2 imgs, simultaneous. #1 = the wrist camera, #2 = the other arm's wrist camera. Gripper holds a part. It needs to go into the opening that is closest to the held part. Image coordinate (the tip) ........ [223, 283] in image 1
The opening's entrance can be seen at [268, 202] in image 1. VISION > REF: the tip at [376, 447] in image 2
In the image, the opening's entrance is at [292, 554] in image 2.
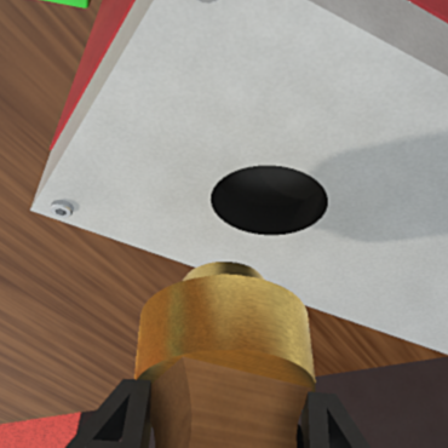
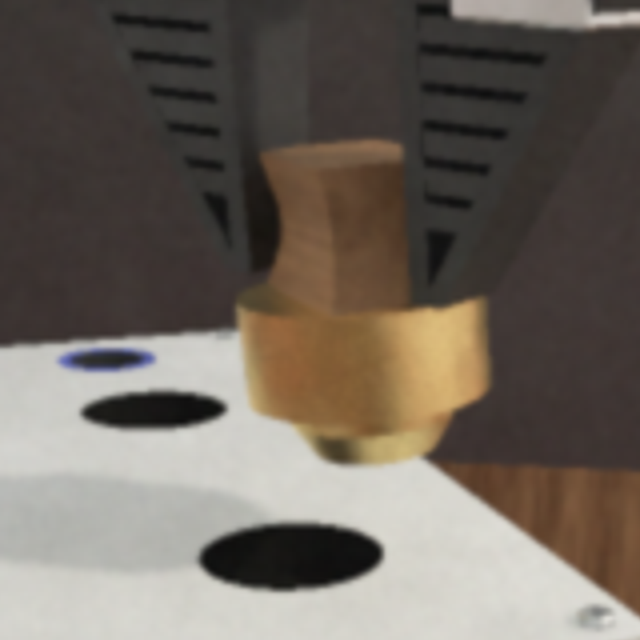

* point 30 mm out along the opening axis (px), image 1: [266, 345]
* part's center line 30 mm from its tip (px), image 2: [355, 220]
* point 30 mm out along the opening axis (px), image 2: [289, 335]
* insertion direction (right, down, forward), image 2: [-0.06, 0.95, 0.29]
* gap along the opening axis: 15.0 mm
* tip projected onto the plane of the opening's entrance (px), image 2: [375, 552]
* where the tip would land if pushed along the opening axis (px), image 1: [228, 220]

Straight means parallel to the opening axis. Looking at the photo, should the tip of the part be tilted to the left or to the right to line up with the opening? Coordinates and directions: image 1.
To the right.

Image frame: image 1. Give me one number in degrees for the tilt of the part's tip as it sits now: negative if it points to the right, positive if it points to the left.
+4°

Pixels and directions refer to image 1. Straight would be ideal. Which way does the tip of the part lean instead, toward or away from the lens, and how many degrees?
Away from the lens, 3°

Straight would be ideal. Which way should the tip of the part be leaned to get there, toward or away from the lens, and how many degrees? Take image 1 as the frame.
Toward the lens, 3°

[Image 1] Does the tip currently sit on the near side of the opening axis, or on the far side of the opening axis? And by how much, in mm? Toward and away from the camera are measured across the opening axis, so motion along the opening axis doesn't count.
far side, 7.0 mm

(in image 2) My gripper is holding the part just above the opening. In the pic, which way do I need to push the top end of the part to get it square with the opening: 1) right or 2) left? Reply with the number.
1

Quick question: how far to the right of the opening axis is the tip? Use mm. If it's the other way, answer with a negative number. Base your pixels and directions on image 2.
10.8

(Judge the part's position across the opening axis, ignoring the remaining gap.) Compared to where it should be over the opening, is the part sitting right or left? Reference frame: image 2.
right
